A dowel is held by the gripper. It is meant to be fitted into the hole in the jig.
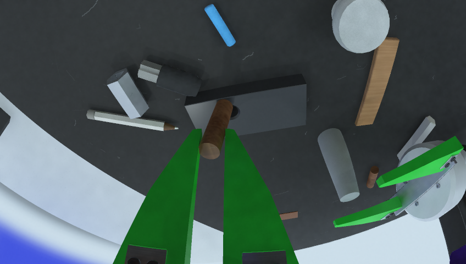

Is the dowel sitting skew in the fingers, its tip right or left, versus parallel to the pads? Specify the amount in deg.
Right, 9 deg

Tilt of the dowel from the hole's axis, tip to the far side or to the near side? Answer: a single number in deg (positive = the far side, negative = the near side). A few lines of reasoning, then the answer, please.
Tip at (224,106)
30 mm back along its center line: (215,132)
If it were straight, that would be at (223,137)
The difference has a component of 4.5 px to the near side
At about 1.07 px/mm, that's 4.5 / 1.07 = 4.2 mm
Its tail end leans asin(4.2 / 30) = 8° that way, so its tip points to the far side
=> 8

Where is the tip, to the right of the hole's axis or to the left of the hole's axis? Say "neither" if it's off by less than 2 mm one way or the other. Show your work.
Tip at (224,106), hole at (229,112)
Gap along the axis ≈ 2.2 mm
Pushed straight in, it lands at (224,104)
Its miss has a component of 5.5 px left
Scale that way ≈ 1.34 px/mm
Offset = 5.5 / 1.34 = 4.1 mm
=> Left

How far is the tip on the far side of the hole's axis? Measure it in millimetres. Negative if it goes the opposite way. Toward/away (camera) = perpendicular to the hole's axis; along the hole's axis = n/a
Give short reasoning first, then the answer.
Tip at (224,106), hole at (229,112)
Gap along the axis ≈ 2.2 mm
Pushed straight in, it lands at (224,104)
Its miss has a component of 7.8 px to the near side
Scale that way ≈ 1.01 px/mm
Offset = 7.8 / 1.01 = 7.7 mm
=> -7.7

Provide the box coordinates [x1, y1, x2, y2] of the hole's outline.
[221, 106, 238, 118]

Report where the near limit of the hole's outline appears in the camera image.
(229,106)

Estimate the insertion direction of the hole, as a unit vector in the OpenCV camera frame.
[-0.01, -0.73, 0.68]

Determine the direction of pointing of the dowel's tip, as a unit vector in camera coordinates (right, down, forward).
[0.15, -0.62, 0.77]

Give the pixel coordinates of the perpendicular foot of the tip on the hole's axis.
(229,114)
